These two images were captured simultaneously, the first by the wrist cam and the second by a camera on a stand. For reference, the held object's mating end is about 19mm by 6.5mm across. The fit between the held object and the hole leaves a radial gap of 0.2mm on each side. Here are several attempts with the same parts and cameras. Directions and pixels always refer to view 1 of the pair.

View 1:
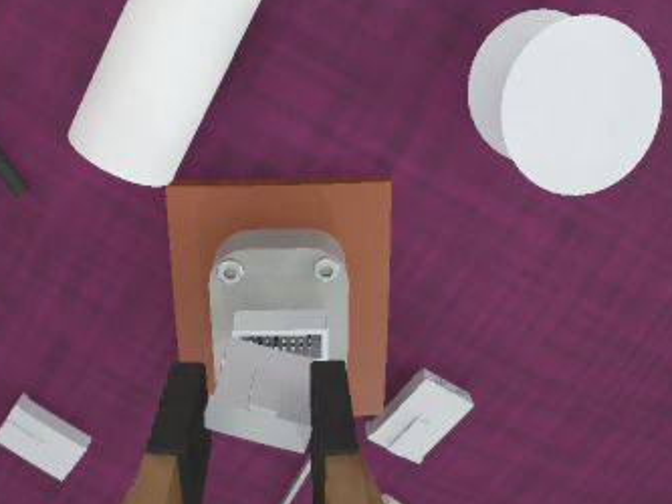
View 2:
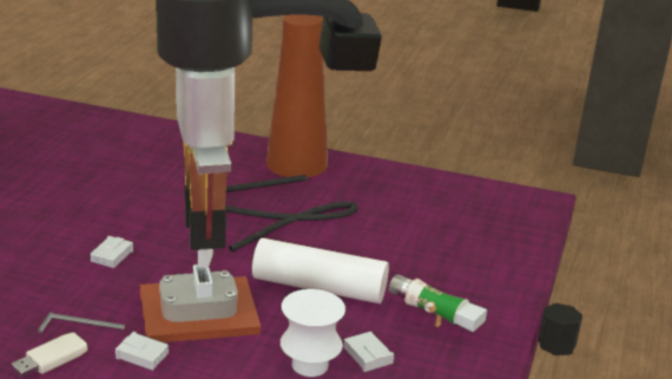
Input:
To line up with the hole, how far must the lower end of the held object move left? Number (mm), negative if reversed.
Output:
-3

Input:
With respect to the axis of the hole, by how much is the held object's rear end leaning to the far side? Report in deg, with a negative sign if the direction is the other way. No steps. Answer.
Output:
0

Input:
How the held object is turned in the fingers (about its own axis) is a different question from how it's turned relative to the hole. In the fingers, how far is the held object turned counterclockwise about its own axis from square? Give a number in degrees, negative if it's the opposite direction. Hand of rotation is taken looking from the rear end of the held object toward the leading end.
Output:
-17

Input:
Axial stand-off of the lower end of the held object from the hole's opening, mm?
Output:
9 mm

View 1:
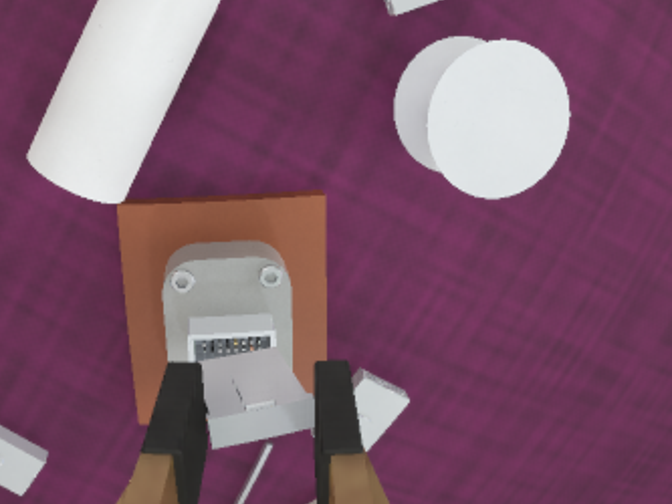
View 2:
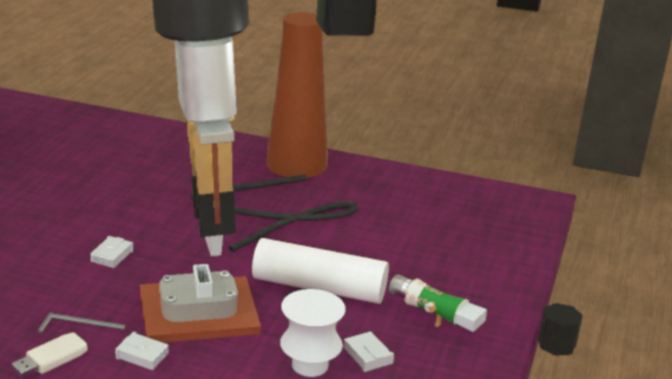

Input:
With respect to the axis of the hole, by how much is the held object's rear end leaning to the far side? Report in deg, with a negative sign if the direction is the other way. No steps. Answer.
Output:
-2

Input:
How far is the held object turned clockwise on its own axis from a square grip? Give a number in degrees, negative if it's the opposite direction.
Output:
-5

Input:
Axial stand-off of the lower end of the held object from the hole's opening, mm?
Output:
21 mm

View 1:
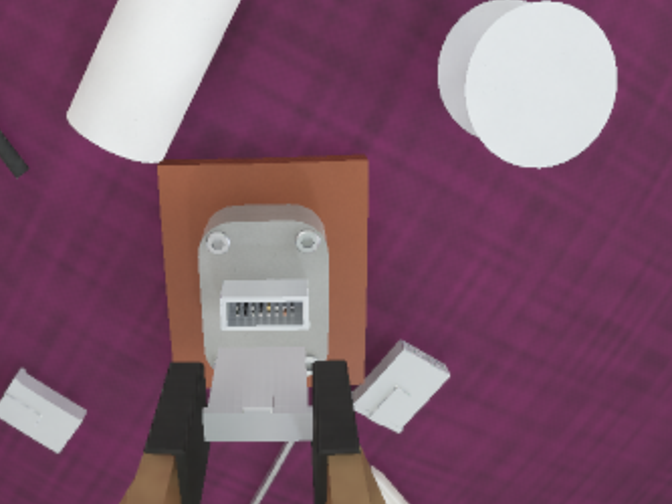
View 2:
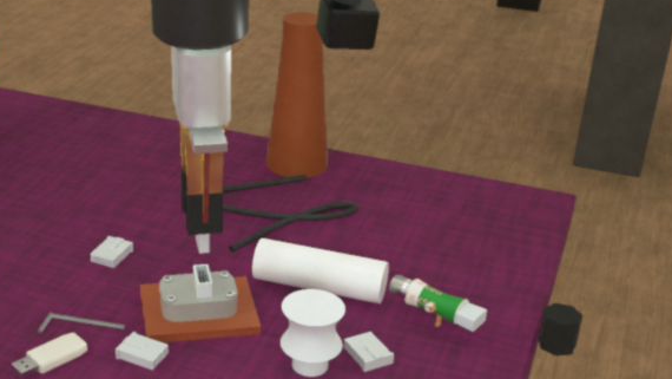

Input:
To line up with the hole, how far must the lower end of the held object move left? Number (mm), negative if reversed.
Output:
0

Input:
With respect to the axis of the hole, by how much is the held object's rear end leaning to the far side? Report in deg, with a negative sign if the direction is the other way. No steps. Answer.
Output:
0

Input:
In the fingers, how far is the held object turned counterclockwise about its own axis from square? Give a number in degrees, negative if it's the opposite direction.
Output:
0

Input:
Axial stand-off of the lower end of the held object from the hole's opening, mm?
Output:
22 mm

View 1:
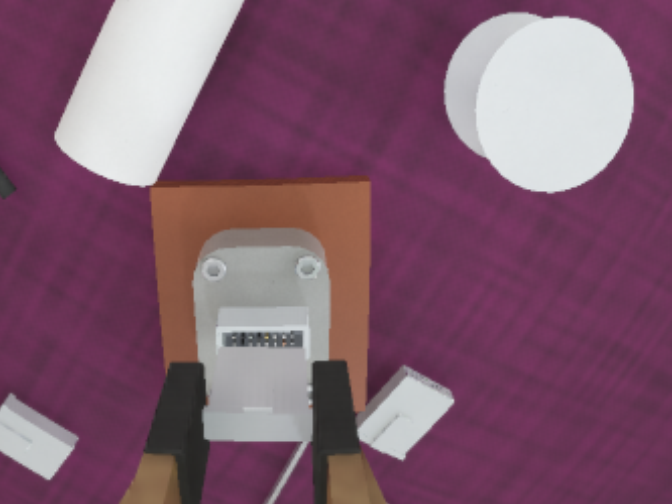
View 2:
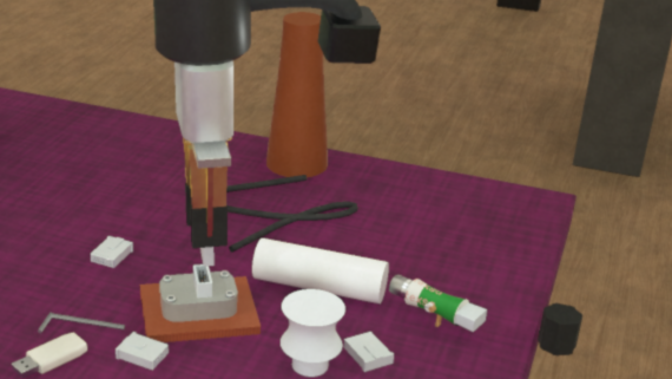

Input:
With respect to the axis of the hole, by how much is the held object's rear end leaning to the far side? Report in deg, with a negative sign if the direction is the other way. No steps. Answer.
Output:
1

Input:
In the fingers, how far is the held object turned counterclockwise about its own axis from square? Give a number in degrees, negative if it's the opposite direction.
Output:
-2

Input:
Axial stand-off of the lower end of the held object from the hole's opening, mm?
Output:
12 mm

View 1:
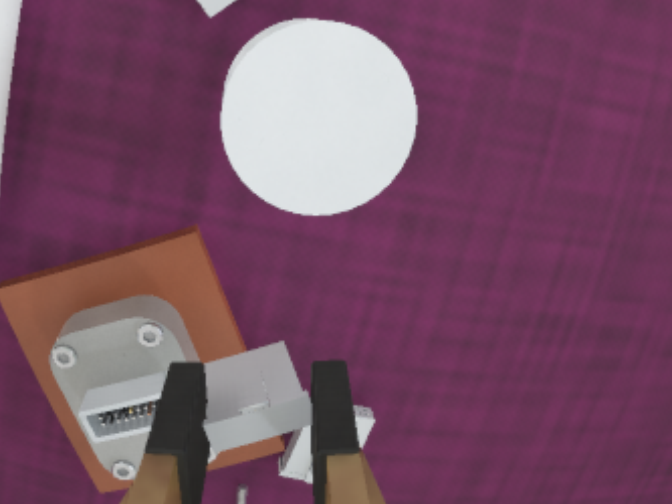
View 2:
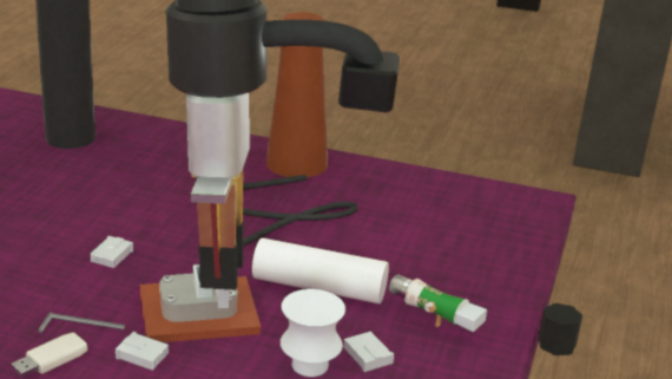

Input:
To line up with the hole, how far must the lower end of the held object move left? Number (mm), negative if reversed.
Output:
26

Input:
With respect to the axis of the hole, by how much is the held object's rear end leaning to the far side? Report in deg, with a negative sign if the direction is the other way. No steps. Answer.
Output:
-3

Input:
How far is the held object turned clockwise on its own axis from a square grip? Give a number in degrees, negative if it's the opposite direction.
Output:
-14

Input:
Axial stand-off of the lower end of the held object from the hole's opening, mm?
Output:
3 mm

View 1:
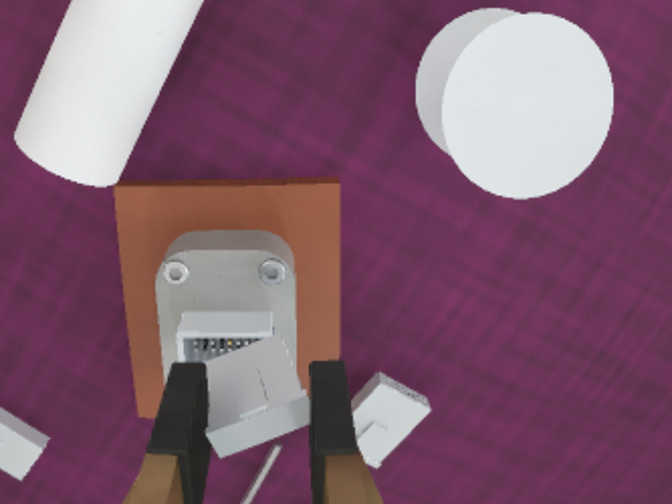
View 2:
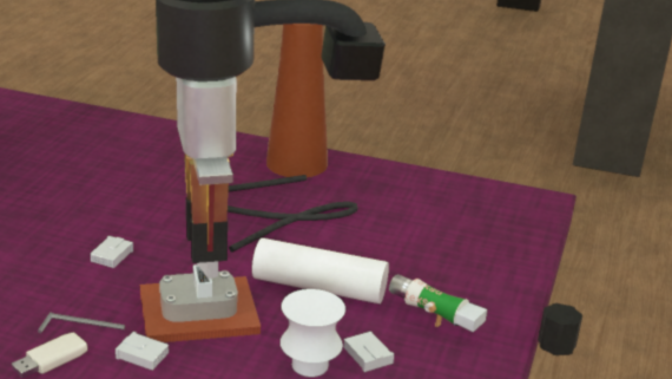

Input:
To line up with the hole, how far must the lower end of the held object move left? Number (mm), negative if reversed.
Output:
5

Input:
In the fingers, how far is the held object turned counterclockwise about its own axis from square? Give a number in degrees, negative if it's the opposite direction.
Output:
20

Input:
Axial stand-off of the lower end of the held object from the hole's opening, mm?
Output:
7 mm
